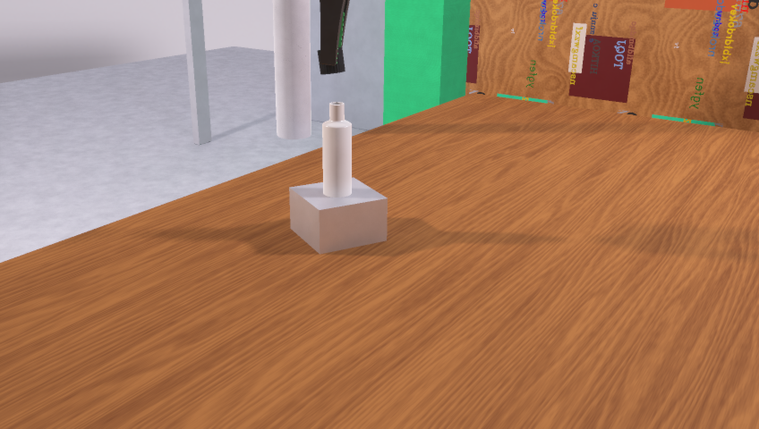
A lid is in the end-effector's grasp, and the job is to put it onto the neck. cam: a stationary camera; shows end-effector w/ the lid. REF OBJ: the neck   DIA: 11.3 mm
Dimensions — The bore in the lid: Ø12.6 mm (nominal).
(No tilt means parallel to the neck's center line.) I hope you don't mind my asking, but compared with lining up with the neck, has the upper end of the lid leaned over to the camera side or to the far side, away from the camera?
Far side
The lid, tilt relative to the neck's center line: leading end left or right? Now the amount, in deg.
7° right
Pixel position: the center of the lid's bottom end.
[332, 72]
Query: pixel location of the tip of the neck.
[336, 103]
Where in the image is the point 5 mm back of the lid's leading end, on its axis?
[332, 65]
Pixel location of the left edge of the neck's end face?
[329, 103]
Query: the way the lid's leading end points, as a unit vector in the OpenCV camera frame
[0.12, 0.96, 0.27]
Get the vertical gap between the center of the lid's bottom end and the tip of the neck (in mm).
23.1
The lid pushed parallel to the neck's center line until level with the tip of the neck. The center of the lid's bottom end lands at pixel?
[333, 103]
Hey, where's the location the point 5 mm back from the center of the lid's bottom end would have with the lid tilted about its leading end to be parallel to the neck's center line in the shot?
[332, 66]
